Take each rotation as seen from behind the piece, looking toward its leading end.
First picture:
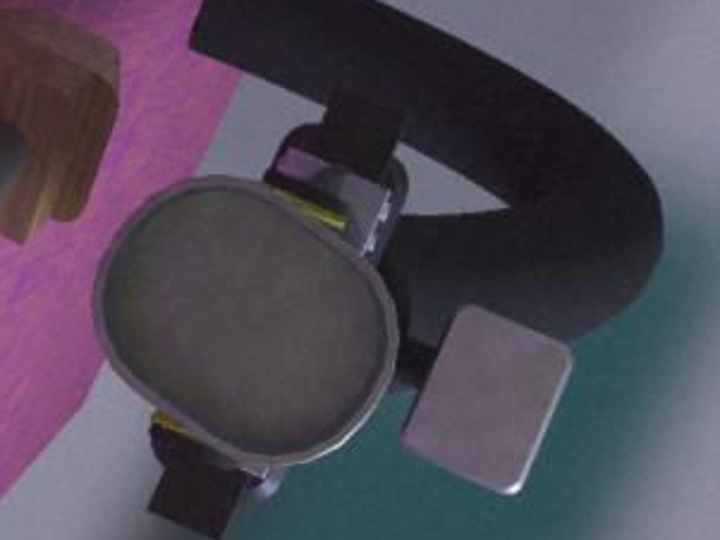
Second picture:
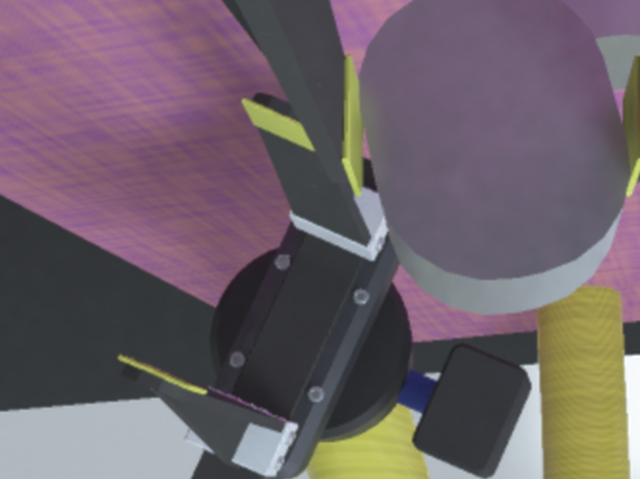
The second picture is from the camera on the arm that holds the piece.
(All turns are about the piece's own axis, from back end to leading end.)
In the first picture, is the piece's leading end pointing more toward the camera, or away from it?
toward
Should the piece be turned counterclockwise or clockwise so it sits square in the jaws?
clockwise
